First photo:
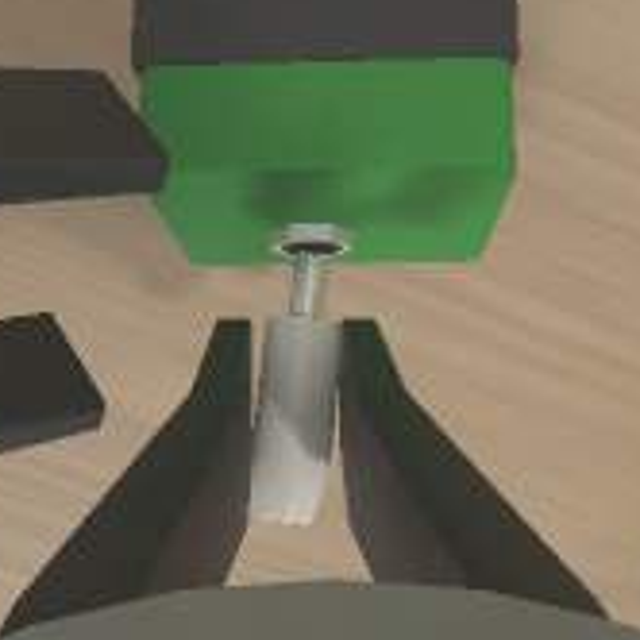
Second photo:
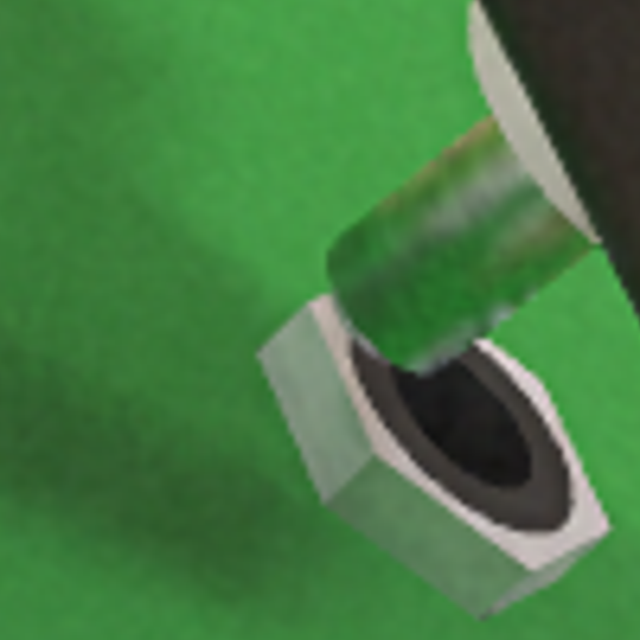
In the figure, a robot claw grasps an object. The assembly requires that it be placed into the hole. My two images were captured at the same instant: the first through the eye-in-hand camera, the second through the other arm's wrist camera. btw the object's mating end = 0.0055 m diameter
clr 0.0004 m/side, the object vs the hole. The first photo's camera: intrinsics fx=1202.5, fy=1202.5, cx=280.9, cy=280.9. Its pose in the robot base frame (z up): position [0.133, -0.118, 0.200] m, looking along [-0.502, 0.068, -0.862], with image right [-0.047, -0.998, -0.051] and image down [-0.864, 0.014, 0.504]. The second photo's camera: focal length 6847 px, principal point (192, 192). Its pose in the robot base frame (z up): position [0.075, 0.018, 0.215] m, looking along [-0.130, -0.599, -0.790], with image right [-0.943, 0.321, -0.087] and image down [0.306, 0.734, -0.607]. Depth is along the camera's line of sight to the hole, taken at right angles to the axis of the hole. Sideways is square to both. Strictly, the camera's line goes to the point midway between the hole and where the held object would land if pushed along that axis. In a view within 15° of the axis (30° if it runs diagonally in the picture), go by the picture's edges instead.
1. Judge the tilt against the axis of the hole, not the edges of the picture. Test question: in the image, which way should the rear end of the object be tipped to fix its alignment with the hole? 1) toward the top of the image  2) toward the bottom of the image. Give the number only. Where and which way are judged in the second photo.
1
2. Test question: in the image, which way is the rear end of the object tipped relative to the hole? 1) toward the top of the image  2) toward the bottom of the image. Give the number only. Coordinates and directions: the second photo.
2
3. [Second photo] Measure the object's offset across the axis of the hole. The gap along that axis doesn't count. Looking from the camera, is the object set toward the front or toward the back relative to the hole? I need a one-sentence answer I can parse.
It is set toward the front.
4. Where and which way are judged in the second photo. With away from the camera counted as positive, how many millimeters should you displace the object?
4.8 mm
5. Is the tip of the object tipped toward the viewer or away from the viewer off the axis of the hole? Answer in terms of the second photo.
away
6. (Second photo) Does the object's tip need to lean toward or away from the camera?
It needs to lean toward the camera.
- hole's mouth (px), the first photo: (311, 248)
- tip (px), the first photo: (312, 254)
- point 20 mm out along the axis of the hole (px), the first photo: (312, 371)
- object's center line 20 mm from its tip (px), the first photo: (299, 380)
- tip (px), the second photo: (371, 316)
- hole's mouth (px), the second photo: (461, 417)
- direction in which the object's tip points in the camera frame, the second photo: [-0.67, 0.55, 0.50]
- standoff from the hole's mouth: 2.4 mm
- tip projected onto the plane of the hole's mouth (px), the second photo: (323, 363)
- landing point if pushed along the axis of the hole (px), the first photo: (312, 239)
